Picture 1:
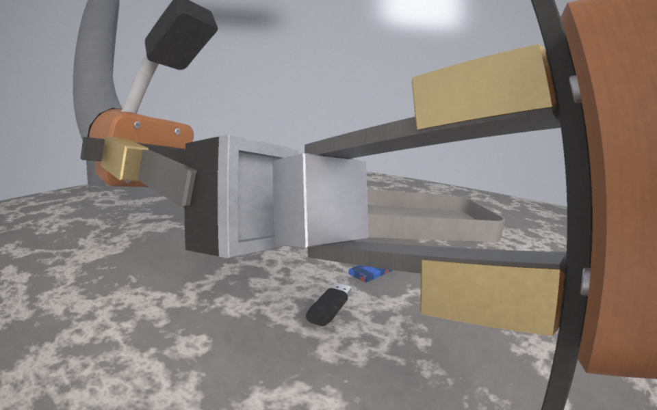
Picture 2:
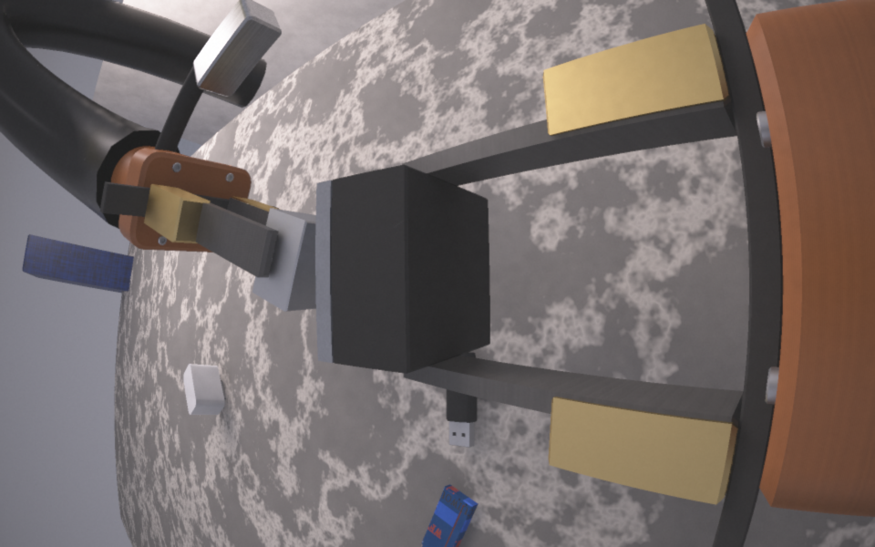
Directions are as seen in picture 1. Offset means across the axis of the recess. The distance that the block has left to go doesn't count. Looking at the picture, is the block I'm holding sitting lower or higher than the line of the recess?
lower

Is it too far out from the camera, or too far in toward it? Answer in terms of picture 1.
Too far in toward the camera, 2.1 mm.

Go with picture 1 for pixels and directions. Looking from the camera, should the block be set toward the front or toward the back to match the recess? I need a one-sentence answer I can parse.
It should be set toward the back.

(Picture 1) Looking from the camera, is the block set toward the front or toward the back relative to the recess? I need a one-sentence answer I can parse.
It is set toward the front.

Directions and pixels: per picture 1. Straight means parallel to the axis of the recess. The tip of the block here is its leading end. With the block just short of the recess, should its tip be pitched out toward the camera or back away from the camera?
Out toward the camera

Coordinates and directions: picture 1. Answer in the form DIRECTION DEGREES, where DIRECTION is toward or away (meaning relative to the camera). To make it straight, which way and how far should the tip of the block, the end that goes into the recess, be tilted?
toward 19

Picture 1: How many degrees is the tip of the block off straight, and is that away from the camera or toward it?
19°, away from the camera

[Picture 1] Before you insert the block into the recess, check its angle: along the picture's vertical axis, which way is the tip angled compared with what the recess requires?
Down

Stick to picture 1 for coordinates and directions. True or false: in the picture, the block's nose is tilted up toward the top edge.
False

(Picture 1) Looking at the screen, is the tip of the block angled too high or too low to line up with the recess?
Too low
